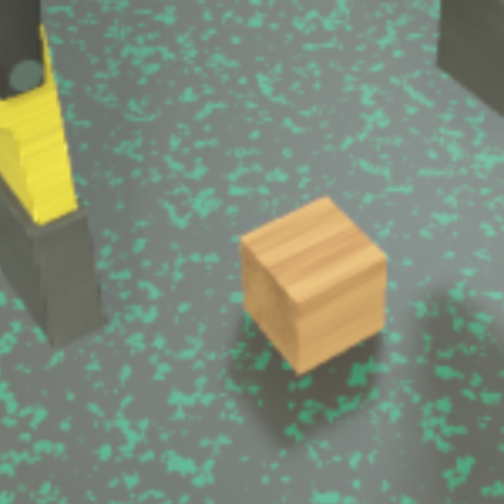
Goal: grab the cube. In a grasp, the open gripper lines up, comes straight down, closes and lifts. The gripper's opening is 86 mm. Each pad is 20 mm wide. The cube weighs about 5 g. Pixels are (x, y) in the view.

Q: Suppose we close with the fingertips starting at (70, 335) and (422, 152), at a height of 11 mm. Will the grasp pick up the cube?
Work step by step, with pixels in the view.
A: Way in: clear.
The fingers overlap it by 10 mm from their tips.
Width at the pads: 19 mm
Once gripped, the pads press on it head-on.
Weight: about 5 g
Center of mass: (312, 283), 9 mm horizontally from the middle of where it's gripped
The pads can hold that.
Answer: Yes.
